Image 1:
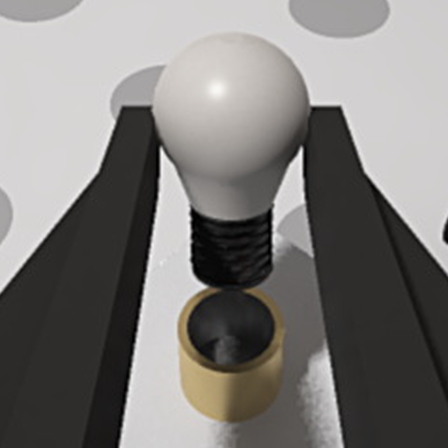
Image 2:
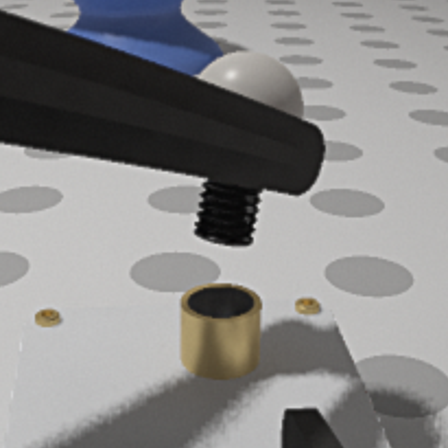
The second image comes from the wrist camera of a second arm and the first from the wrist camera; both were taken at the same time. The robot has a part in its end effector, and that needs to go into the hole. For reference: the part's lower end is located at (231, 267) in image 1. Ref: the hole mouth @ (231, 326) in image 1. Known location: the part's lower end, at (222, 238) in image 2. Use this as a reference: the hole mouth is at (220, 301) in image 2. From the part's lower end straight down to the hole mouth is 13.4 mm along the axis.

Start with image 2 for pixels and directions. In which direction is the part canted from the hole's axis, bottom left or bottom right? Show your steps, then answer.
Bottom at (222, 238)
30 mm back along its center line: (251, 82)
If it were straight, that would be at (223, 84)
The difference has a component of 28.9 px right
At about 5.56 px/mm, that's 28.9 / 5.56 = 5.2 mm
Its back end leans asin(5.2 / 30) = 10° that way, so its bottom points left
Final answer: Left
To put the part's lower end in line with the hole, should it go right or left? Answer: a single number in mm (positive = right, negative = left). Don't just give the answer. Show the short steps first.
Bottom at (222, 238), hole at (220, 301)
Gap along the axis ≈ 13.4 mm
Pushed straight in, it lands at (222, 301)
Its miss has a component of 1.3 px right
Scale that way ≈ 5.07 px/mm
Offset = 1.3 / 5.07 = 0.3 mm
Final answer: -0.3
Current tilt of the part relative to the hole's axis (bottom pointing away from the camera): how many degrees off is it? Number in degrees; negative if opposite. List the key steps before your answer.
If it were straight, the part would be seen about 66° from end-on
It's seen about 78° from end-on
Its back end leans 78 - 66 = 12° away from the camera, so its bottom points towards the camera
Final answer: -12
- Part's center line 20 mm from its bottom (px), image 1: (231, 145)
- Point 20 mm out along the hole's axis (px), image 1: (230, 239)
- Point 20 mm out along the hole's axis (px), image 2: (221, 207)
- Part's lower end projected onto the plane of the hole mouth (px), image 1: (231, 324)
